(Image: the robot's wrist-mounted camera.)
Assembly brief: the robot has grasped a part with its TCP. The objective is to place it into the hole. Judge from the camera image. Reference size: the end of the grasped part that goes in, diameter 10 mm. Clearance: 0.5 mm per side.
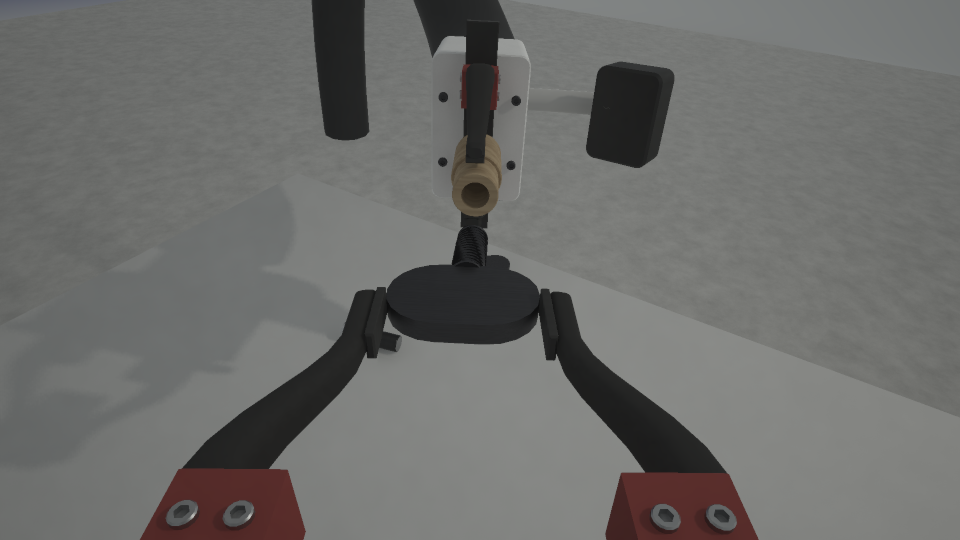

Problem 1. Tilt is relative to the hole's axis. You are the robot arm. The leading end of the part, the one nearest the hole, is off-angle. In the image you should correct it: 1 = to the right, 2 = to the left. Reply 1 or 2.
2

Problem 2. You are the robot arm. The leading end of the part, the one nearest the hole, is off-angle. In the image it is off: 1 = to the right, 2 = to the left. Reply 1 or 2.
1

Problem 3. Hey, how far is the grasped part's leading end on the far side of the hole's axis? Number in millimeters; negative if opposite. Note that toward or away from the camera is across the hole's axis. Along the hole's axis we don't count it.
-5.2

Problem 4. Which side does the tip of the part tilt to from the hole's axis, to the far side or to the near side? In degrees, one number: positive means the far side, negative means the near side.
1
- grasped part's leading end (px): (472, 238)
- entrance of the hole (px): (475, 195)
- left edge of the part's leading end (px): (457, 237)
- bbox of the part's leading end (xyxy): [457, 224, 487, 251]
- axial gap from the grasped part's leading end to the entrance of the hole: 44.6 mm
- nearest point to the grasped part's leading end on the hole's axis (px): (471, 252)
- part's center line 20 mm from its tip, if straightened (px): (470, 271)
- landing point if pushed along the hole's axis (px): (476, 183)
